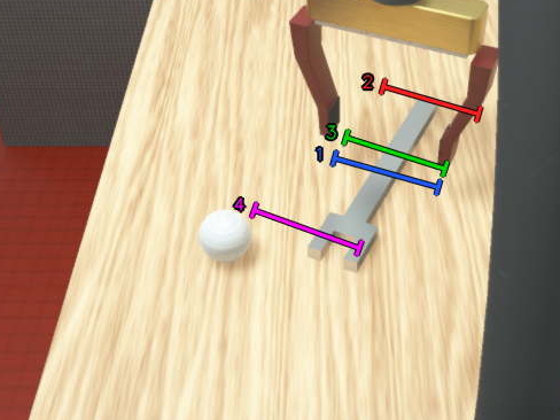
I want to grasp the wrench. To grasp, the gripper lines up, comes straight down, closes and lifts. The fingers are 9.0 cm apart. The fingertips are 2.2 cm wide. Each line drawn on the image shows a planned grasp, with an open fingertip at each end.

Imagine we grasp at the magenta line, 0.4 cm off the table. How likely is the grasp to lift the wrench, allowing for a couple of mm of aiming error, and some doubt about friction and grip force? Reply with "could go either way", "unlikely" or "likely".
unlikely
